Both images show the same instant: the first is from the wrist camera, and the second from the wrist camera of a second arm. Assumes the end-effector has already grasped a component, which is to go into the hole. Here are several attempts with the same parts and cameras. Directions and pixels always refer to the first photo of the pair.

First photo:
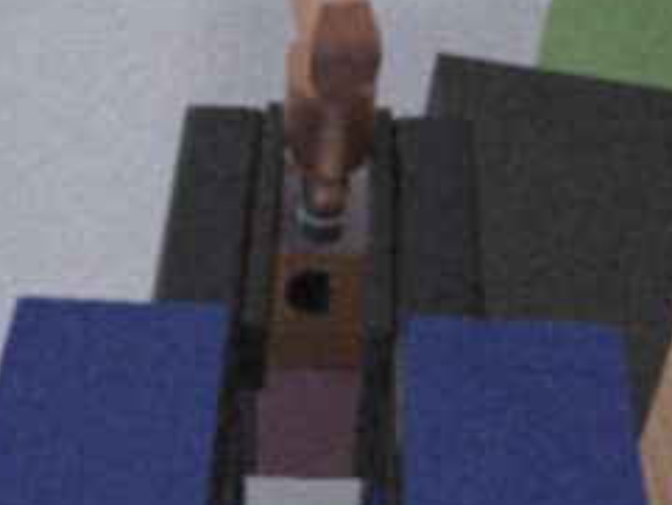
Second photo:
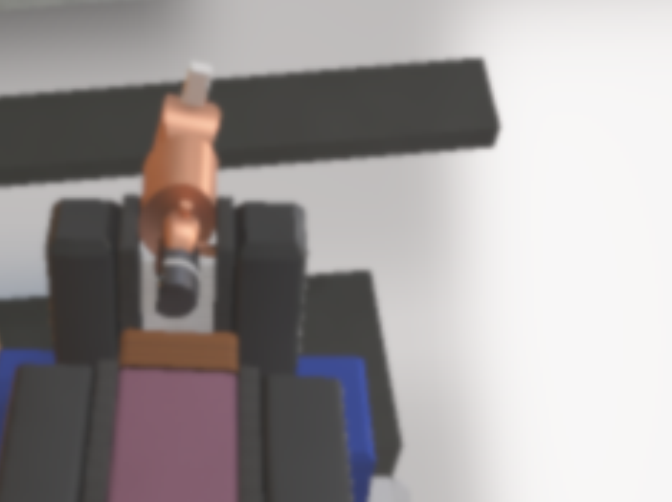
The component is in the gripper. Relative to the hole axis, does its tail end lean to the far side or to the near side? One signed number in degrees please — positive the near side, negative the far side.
-2
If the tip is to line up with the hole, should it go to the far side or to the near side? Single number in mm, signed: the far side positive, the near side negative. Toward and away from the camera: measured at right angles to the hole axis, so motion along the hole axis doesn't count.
-3.3
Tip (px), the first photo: (323, 226)
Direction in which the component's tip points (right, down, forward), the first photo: [-0.04, 0.76, 0.64]

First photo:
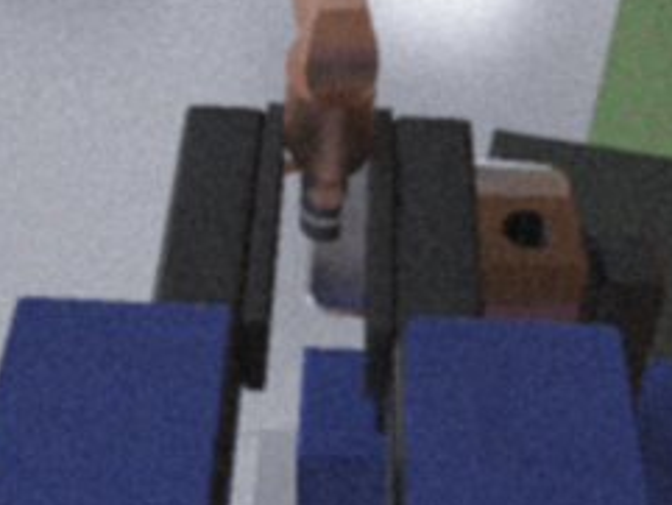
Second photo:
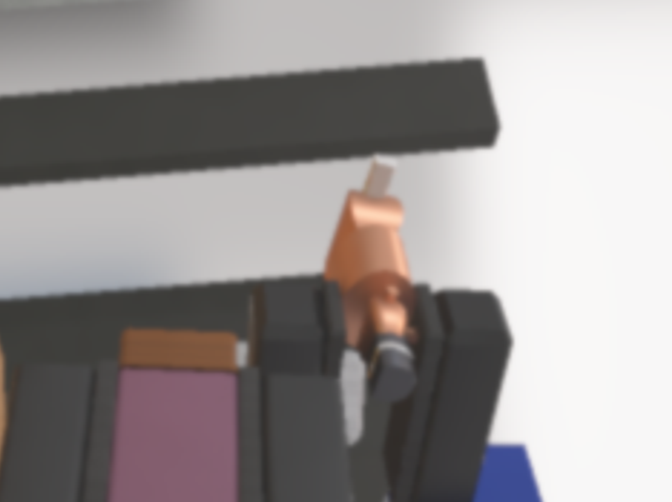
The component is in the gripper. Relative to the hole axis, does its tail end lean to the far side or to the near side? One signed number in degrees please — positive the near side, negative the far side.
4
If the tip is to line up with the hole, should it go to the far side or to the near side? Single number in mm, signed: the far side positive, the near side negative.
7.1
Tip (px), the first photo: (323, 224)
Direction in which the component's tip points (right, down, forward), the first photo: [-0.05, 0.75, 0.67]

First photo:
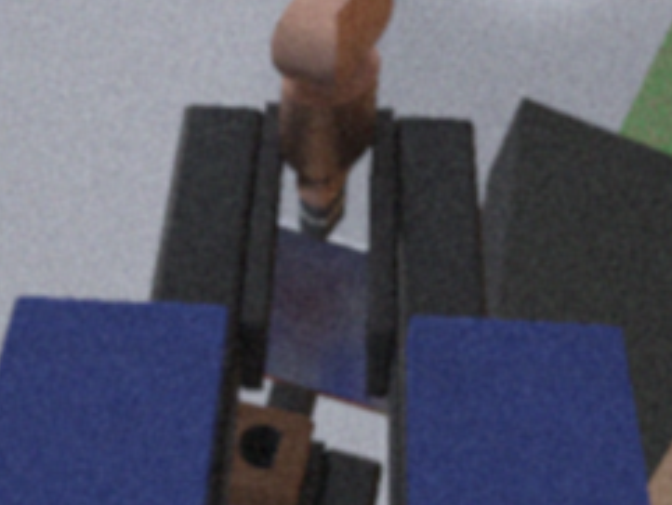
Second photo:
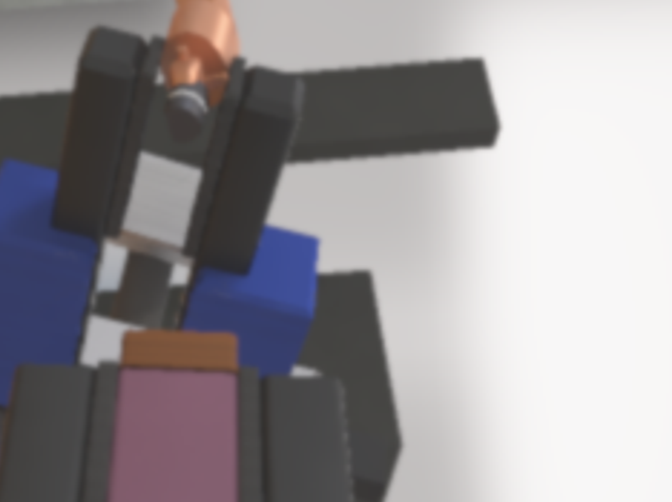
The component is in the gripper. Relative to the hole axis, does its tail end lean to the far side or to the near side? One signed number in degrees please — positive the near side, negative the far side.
0
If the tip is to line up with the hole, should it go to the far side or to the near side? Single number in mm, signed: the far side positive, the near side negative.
-5.4
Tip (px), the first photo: (323, 224)
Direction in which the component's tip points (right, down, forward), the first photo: [-0.05, 0.75, 0.67]

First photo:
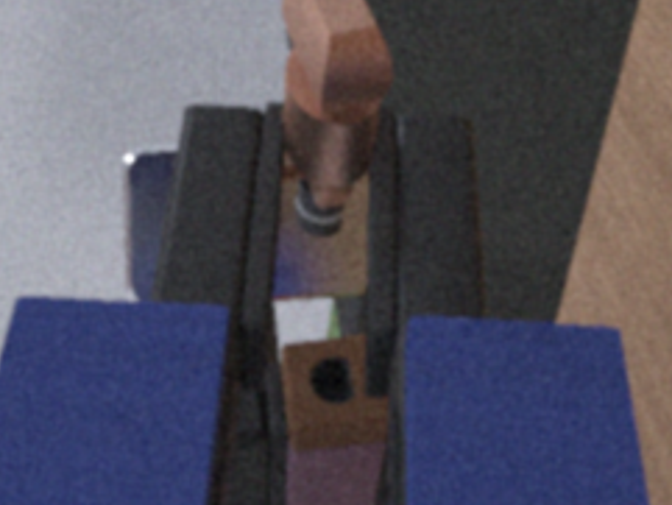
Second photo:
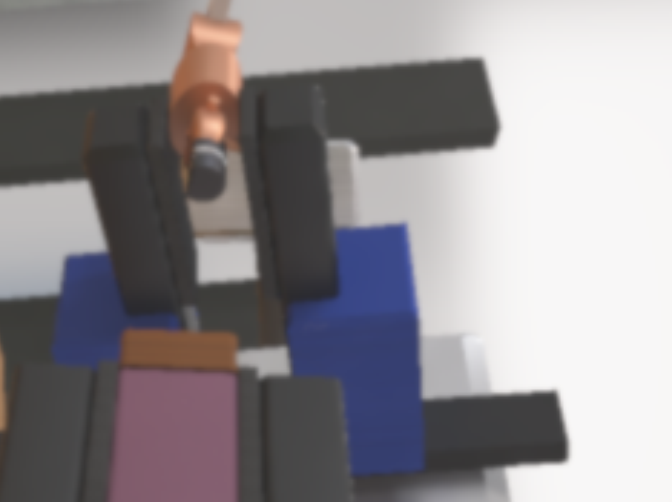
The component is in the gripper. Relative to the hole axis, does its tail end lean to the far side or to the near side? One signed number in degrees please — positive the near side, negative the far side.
0
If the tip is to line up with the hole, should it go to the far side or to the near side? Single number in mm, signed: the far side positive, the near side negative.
-6.6
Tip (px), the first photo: (321, 218)
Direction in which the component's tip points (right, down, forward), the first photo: [-0.06, 0.67, 0.74]

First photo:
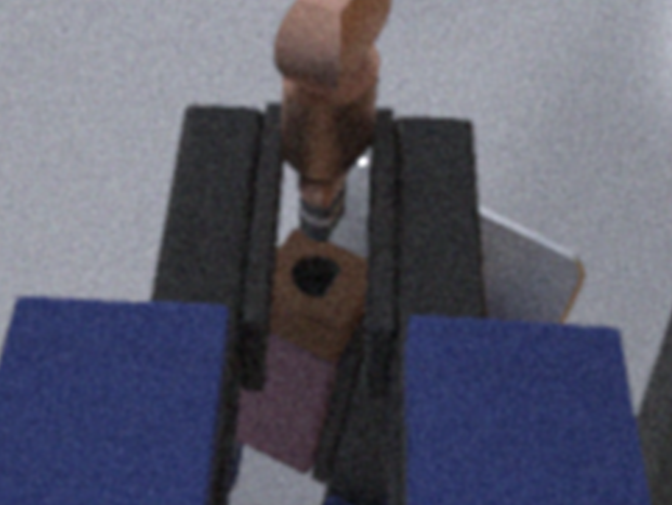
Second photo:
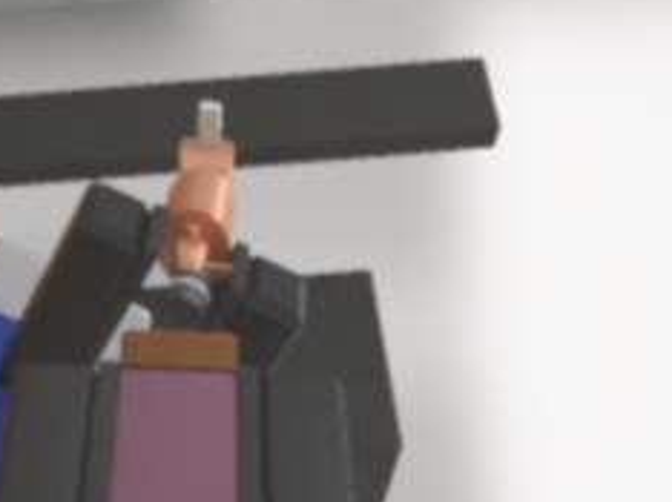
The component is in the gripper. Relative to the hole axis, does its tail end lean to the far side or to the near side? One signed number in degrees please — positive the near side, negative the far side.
2
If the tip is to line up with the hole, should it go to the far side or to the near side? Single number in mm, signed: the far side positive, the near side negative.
2.1
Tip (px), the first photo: (323, 224)
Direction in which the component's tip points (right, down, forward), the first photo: [-0.05, 0.75, 0.67]

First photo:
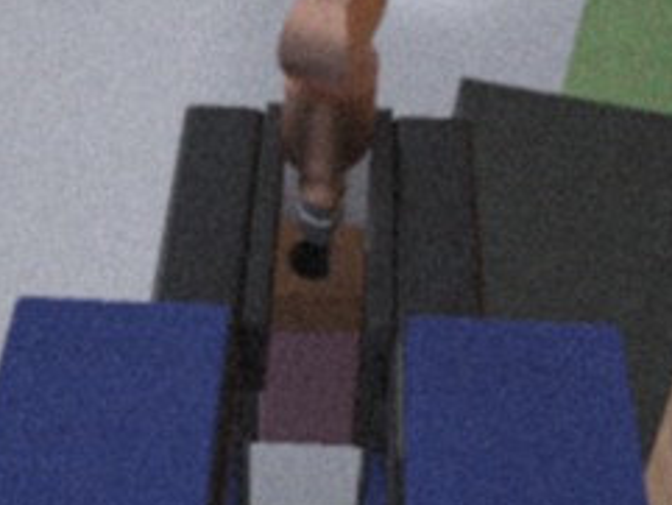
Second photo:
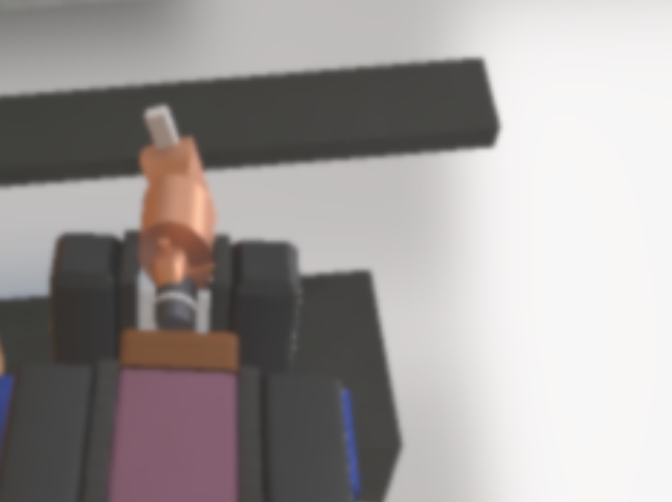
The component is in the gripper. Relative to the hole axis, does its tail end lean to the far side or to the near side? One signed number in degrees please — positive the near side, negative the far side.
0
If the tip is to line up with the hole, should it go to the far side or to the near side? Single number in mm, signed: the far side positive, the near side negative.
4.5
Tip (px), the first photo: (323, 225)
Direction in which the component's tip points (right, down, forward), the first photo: [-0.05, 0.76, 0.65]
